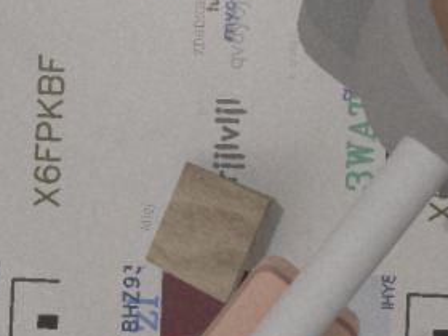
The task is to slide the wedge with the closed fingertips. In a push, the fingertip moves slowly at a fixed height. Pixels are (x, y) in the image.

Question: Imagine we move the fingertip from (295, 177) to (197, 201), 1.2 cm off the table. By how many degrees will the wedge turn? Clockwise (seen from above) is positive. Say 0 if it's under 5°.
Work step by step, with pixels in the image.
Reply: In the image, it goes mostly left.
The center of mass is at (219, 235).
The push's line passes above the center of mass.
Pushing left, above the center of mass, turns it counterclockwise.
Answer: -24
